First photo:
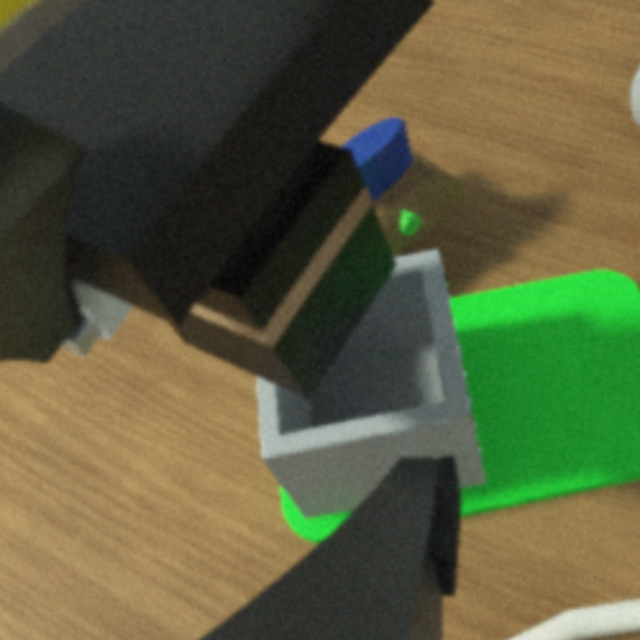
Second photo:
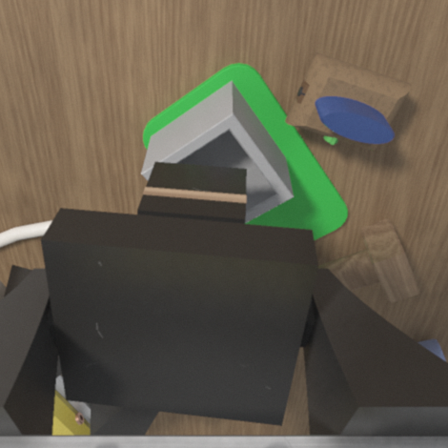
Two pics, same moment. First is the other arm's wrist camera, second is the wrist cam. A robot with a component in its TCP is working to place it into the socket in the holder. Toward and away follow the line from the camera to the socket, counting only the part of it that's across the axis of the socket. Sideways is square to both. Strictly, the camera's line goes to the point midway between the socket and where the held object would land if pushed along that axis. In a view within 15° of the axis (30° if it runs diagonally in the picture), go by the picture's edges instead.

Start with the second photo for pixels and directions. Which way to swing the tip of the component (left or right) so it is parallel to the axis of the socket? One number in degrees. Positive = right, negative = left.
-3

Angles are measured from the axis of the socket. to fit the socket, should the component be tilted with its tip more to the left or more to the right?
left

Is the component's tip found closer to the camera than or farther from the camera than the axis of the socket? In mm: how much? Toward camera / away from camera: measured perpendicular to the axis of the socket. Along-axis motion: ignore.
Closer, 5.0 mm

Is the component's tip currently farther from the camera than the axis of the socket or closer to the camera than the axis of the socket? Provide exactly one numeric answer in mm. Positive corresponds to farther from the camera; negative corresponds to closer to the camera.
-5.0

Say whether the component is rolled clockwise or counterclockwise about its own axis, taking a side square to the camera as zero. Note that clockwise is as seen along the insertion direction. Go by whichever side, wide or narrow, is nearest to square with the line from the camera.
Counterclockwise

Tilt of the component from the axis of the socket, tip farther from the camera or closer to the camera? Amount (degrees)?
Farther, 3 deg

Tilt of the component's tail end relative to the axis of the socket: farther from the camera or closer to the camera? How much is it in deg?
Closer, 3 deg

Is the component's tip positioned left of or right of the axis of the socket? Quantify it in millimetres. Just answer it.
Left, 6.5 mm
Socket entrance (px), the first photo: (353, 347)
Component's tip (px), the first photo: (290, 308)
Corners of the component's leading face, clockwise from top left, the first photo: (275, 229), (393, 271), (310, 398), (192, 345)
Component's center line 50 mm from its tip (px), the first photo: (180, 118)
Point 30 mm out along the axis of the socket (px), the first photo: (318, 256)
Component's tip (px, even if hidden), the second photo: (198, 202)
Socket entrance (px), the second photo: (217, 185)
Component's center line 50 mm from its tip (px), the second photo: (181, 297)
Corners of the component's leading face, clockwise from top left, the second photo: (157, 161), (244, 168), (236, 240), (157, 233)
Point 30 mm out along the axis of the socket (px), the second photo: (216, 232)
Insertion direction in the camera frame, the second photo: [0.07, -0.60, 0.79]
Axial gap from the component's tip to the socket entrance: 19.7 mm
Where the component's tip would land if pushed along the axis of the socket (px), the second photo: (200, 173)
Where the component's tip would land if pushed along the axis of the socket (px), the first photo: (316, 363)

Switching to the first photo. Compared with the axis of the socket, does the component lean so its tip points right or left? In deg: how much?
Right, 4 deg

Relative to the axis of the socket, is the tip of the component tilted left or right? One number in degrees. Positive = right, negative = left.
+4
